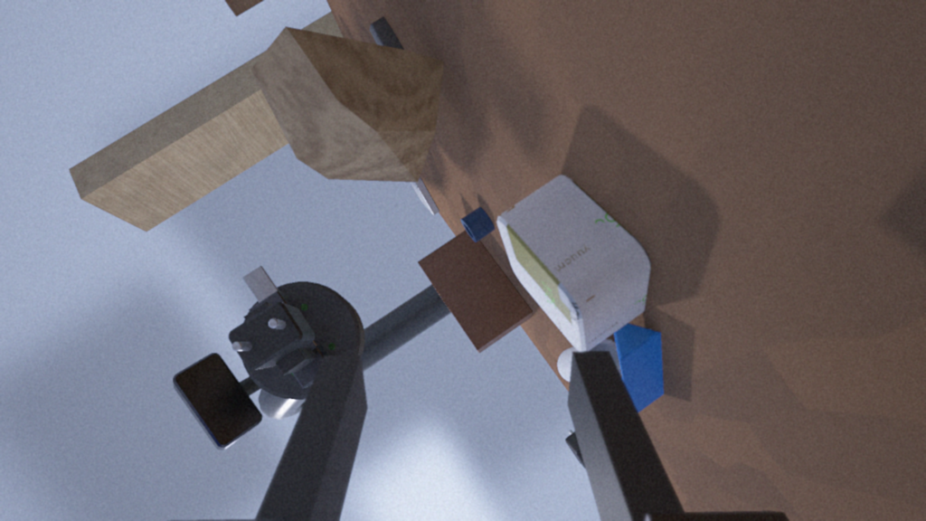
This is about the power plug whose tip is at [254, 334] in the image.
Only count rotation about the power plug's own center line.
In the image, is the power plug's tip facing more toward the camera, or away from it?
Toward
